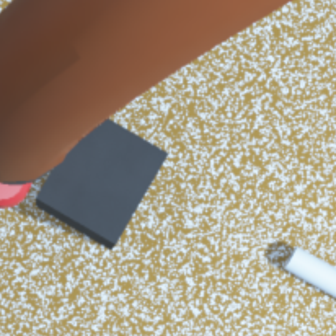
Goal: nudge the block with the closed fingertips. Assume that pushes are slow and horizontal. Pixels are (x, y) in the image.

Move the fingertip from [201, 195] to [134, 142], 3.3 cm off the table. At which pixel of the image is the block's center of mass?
[100, 181]

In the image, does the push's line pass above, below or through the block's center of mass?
Above it

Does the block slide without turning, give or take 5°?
No
